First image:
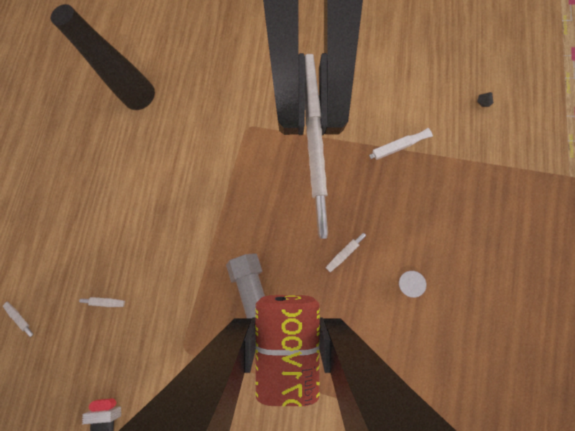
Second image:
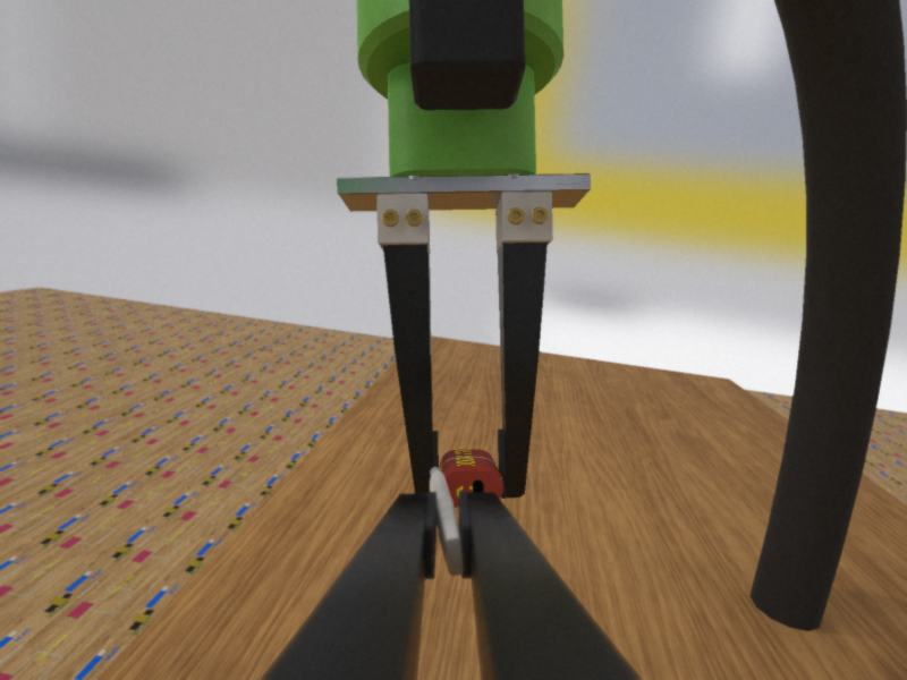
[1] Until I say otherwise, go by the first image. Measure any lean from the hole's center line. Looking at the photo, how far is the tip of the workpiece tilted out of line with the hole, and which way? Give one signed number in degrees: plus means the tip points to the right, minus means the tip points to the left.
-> 5°

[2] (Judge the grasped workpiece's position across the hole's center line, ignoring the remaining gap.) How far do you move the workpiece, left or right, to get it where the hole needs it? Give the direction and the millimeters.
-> 14.0 mm left

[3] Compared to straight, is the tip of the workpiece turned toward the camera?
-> Yes

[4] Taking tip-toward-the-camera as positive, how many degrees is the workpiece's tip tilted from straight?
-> 3 degrees

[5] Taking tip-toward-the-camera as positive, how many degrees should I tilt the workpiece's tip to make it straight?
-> -3 degrees

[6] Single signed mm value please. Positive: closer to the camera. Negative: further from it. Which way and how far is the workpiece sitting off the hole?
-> 9.2
